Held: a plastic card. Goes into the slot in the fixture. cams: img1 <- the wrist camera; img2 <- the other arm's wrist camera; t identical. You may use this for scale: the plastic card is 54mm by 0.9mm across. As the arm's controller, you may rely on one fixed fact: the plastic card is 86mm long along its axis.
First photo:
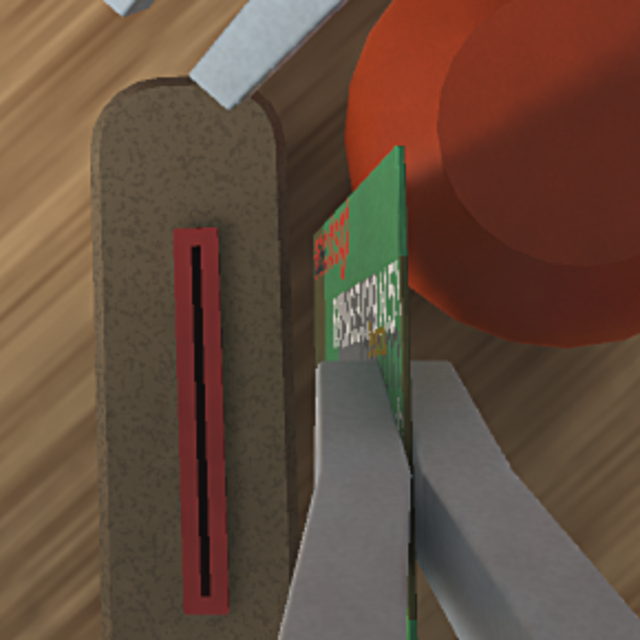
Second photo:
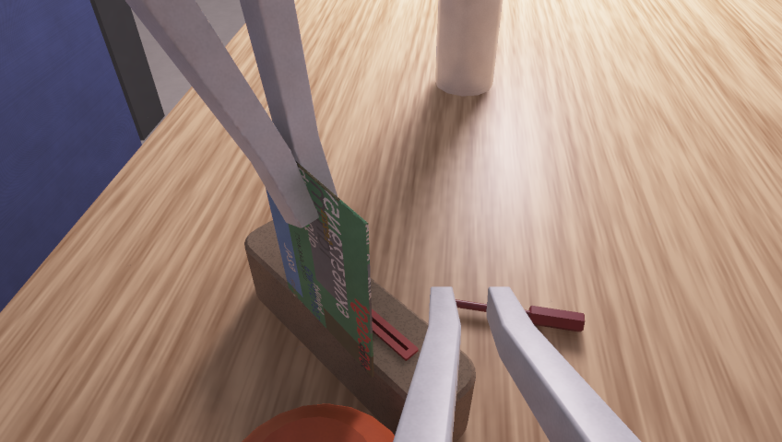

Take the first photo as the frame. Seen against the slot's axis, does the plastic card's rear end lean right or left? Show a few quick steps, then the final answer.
Tip at [318, 411]
50 mm back along its center line: [360, 414]
If it were straight, that would be at [331, 454]
The difference has a component of 29.3 px right
At about 8.33 px/mm, that's 29.3 / 8.33 = 3.5 mm
Its rear end leans asin(3.5 / 50) = 4° that way, so its tip points left
=> Right

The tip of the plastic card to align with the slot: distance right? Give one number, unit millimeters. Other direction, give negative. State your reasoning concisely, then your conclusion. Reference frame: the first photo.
Tip at [318, 411], slot at [200, 419]
Gap along the axis ≈ 4.7 mm
Pushed straight in, it lands at [317, 408]
Its miss has a component of 117.2 px right
Scale that way ≈ 6.39 px/mm
Offset = 117.2 / 6.39 = 18.3 mm
=> -18.3

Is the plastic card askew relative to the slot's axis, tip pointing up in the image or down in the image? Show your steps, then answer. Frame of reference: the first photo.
Tip at [318, 411]
50 mm back along its center line: [360, 414]
If it were straight, that would be at [331, 454]
The difference has a component of 39.4 px up in the image
At about 8.36 px/mm, that's 39.4 / 8.36 = 4.7 mm
Its rear end leans asin(4.7 / 50) = 5° that way, so its tip points down in the image
=> Down

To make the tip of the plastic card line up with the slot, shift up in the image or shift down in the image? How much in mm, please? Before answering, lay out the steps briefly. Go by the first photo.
Tip at [318, 411], slot at [200, 419]
Gap along the axis ≈ 4.7 mm
Pushed straight in, it lands at [317, 408]
Its miss has a component of 11.9 px up in the image
Scale that way ≈ 6.44 px/mm
Offset = 11.9 / 6.44 = 1.8 mm
=> Down, 1.8 mm

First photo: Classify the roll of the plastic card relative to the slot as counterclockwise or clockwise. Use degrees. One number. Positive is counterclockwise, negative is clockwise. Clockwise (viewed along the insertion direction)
-1

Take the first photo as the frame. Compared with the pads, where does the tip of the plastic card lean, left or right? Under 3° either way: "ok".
ok
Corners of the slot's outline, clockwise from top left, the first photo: [191, 250], [200, 250], [210, 591], [200, 591]
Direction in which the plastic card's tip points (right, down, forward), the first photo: [0.00, 0.16, 0.99]
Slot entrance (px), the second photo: [361, 310]
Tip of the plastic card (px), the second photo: [328, 329]
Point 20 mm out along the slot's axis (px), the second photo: [359, 277]
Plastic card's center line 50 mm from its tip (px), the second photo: [316, 250]
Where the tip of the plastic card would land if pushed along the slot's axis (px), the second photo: [329, 336]
